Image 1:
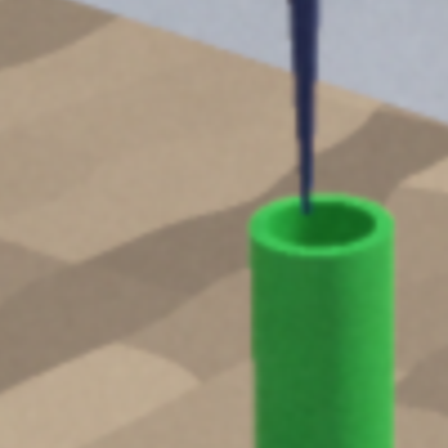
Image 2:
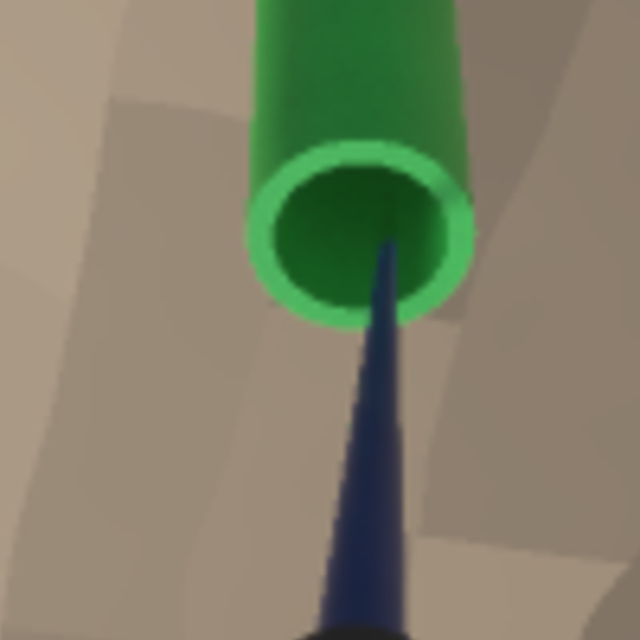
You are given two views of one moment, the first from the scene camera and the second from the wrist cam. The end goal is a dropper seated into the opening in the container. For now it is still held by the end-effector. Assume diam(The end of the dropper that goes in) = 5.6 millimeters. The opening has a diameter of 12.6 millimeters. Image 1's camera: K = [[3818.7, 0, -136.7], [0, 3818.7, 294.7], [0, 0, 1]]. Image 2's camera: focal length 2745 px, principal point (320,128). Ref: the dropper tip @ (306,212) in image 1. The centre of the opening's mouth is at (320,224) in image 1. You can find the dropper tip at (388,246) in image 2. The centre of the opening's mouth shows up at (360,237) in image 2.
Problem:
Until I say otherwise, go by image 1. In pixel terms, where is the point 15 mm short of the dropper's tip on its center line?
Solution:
(305,95)
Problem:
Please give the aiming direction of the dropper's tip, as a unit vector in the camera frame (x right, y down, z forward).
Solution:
[0.07, 0.85, 0.52]
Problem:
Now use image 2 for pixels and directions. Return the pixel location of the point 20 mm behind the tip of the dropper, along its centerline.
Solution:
(377,399)
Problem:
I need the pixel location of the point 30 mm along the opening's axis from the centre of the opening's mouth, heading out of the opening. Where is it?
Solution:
(367,508)
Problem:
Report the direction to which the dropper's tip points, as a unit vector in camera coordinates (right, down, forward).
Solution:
[0.06, -0.45, 0.89]
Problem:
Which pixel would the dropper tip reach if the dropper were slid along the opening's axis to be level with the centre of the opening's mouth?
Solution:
(387,238)
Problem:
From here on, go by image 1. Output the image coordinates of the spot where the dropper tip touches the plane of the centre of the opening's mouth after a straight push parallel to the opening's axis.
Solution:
(306,220)
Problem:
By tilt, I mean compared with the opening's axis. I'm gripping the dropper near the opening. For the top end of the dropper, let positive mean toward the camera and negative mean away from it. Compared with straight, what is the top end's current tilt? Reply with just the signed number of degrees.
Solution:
6
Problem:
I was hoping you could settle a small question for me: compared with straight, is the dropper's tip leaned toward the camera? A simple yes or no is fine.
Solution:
No
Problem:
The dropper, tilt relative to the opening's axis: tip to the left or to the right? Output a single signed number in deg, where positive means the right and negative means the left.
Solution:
0
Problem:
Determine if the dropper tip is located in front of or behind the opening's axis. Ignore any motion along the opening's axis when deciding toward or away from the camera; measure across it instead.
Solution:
Behind
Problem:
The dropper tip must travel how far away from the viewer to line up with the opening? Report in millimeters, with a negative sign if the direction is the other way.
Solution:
-1.0
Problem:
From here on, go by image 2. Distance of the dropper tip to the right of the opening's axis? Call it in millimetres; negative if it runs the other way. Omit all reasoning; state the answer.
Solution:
1.9
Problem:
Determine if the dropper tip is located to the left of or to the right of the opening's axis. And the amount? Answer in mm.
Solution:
1.9 mm right
